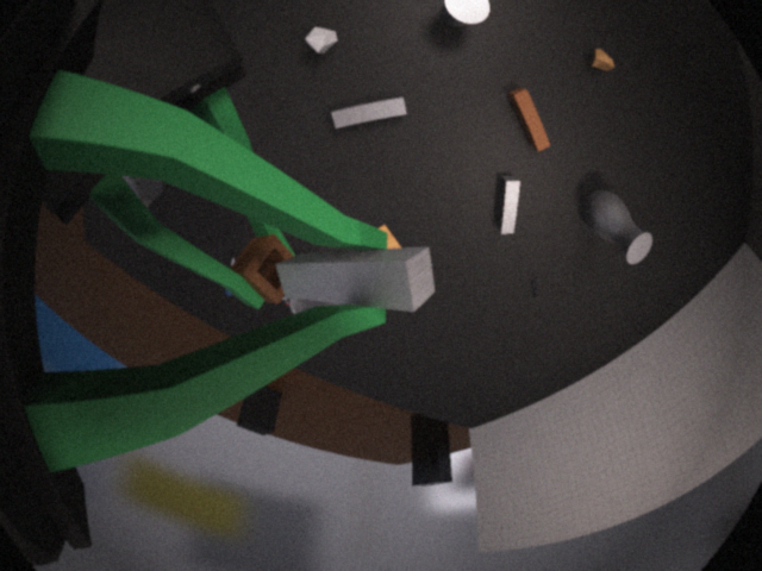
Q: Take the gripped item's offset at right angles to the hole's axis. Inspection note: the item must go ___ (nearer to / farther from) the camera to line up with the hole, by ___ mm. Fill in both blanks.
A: Farther from, 2 mm
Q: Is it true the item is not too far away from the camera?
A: Yes
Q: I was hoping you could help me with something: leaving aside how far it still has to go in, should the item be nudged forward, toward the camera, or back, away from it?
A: back
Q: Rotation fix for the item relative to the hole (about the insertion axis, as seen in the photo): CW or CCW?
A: CCW
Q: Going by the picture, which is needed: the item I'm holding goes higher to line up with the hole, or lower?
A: higher
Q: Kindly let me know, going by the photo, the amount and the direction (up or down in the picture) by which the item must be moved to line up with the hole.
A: Up, 3 mm
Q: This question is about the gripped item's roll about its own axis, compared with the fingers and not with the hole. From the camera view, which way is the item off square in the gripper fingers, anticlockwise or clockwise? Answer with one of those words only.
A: anticlockwise
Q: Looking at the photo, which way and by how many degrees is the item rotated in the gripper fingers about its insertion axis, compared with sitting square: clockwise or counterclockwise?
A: counterclockwise, 21°
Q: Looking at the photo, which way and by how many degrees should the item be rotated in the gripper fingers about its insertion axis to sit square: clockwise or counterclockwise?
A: clockwise, 21°
